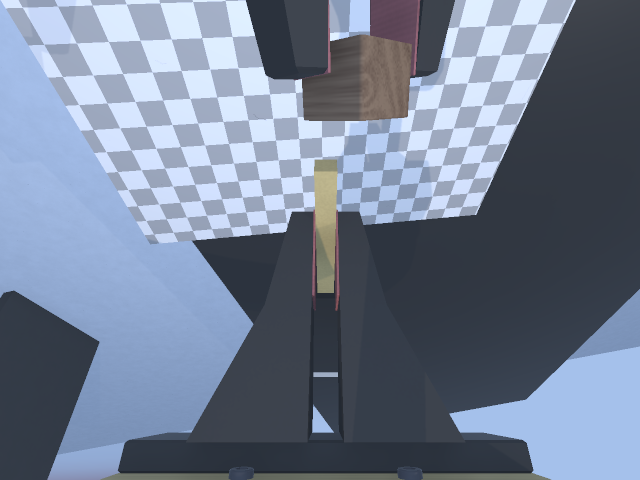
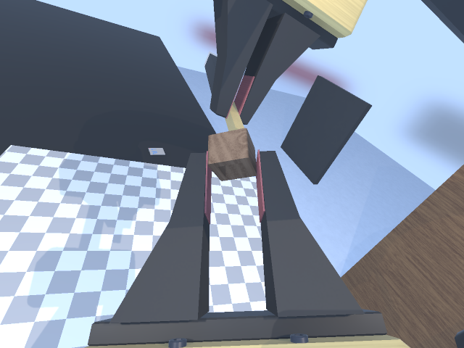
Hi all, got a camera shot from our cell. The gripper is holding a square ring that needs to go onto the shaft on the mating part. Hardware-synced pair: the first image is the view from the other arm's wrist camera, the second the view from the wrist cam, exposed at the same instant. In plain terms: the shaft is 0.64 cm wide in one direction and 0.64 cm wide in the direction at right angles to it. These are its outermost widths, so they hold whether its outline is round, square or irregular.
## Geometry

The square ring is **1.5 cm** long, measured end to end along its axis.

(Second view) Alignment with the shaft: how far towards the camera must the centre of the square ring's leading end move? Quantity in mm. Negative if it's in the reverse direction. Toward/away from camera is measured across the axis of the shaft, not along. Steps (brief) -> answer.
The second view: leading end at (232, 142), shaft at (238, 134)
The first view: leading end at (355, 119), shaft at (325, 165)
Let g be the gap along the axis, d the offset away from the second view's camera, and s the offset to the right in the second view
s ≈ -3.9 mm
In the second view it looks 2.8 mm out along the axis: 0.58 g + 0.81 d + 0.02 s = 2.8
In the first view it looks 10.9 mm out along the axis: 0.86 g + 0.38 d - 0.34 s = 10.9
Solving: g = 14.0 mm, d = -6.5 mm
Answer: -6.5
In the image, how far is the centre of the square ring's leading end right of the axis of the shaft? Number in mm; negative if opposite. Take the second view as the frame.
-3.9
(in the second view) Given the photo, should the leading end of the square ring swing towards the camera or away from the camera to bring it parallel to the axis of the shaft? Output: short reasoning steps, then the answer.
Leading end at (232, 142)
10 mm back along its center line: (233, 160)
If it were straight, that would be at (236, 154)
The difference has a component of 4.9 px away from the camera
At about 1.66 px/mm, that's 4.9 / 1.66 = 3.0 mm
Its back end leans asin(3.0 / 10) = 17° that way, so its leading end points towards the camera
Answer: away
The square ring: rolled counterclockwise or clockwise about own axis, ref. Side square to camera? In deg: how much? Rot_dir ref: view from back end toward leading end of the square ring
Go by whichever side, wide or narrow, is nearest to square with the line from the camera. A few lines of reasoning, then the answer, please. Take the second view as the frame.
Across its leading end, its midline runs from (214, 145) to (251, 138)
Square to the camera, that would run from (213, 142) to (251, 141)
So it's rolled about 16° counterclockwise
Answer: counterclockwise, 16°
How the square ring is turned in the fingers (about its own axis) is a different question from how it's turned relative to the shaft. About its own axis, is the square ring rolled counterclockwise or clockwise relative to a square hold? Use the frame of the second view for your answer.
counterclockwise
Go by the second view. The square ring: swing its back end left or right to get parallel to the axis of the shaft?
right
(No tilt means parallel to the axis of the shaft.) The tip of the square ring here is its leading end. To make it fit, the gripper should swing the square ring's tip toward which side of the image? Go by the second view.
Left
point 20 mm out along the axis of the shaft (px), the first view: (325, 90)
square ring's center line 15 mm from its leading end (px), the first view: (356, 48)
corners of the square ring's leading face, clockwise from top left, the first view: (302, 120), (351, 117), (409, 117), (361, 121)
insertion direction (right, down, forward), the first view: [0.00, 0.73, 0.68]
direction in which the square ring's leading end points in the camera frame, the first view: [0.03, 0.93, 0.36]
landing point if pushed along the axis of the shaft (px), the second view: (228, 126)
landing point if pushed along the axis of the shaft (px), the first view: (352, 169)
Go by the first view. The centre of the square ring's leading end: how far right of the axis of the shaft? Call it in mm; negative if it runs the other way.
7.4
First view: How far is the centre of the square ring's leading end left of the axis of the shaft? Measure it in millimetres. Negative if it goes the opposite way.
-7.4
